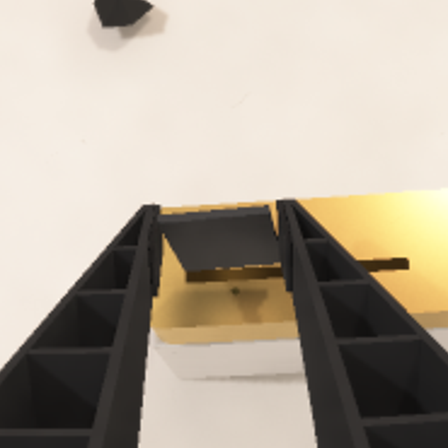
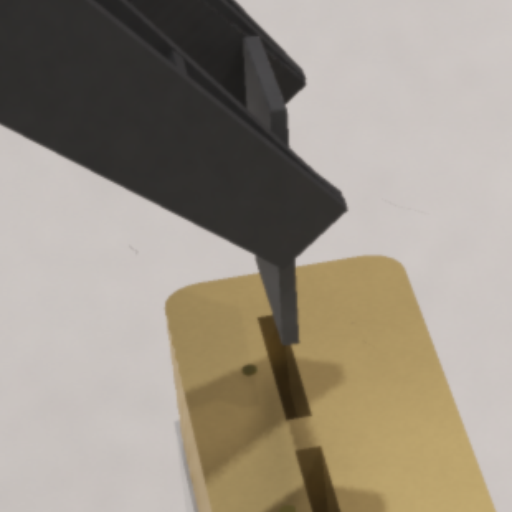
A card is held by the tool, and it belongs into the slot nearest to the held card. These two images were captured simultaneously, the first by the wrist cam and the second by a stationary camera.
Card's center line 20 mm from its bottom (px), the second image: (269, 160)
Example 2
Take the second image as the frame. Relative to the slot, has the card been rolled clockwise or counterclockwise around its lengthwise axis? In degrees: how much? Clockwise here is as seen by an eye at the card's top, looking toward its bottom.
0°
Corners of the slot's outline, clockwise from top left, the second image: (257, 317), (281, 313), (312, 415), (286, 420)
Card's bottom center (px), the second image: (277, 302)
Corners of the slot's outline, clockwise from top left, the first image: (185, 271), (283, 265), (284, 277), (185, 283)
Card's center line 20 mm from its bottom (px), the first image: (221, 234)
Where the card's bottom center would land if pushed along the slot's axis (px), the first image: (235, 274)
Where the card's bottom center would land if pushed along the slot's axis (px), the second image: (284, 366)
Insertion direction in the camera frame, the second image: [0.02, 0.88, 0.48]
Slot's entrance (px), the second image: (283, 365)
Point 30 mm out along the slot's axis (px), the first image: (226, 238)
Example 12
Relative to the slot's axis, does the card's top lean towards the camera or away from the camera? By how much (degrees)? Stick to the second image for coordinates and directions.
4° away
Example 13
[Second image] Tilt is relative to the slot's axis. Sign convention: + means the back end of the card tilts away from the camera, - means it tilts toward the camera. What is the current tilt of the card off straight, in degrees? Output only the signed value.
+4
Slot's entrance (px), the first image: (234, 274)
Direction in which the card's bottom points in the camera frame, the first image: [0.20, 0.40, 0.90]
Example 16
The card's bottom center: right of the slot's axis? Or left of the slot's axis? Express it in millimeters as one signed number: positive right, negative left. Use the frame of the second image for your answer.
0.0
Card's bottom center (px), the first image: (233, 263)
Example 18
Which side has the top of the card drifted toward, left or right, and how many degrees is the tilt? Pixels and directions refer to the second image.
Right, 3°
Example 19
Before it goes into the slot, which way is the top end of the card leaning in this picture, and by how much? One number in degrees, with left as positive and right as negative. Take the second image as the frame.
-3°
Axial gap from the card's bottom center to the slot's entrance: 9.7 mm
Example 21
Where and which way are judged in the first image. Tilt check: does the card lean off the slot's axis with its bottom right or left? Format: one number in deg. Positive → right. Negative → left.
+4
